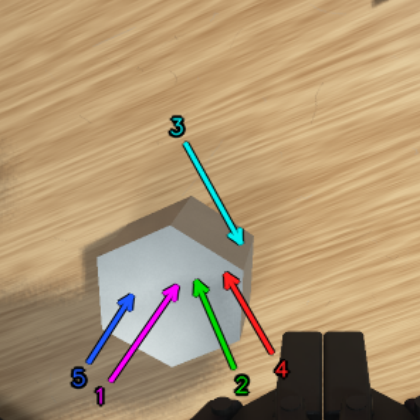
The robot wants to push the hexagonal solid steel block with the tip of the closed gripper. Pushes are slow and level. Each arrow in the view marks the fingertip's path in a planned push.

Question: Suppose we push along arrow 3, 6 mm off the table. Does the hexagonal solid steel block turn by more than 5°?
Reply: Yes
